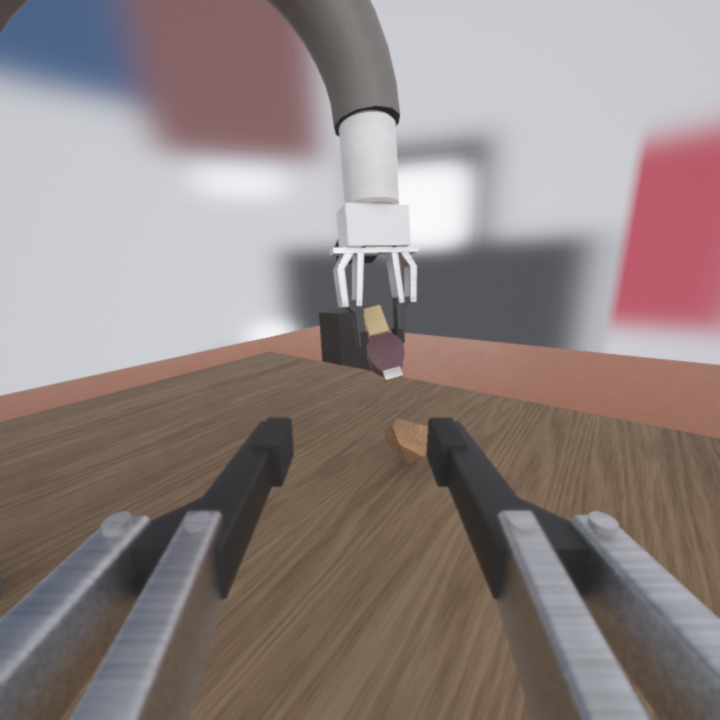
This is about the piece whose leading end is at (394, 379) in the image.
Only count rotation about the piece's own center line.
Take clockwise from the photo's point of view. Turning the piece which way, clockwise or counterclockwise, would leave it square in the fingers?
clockwise
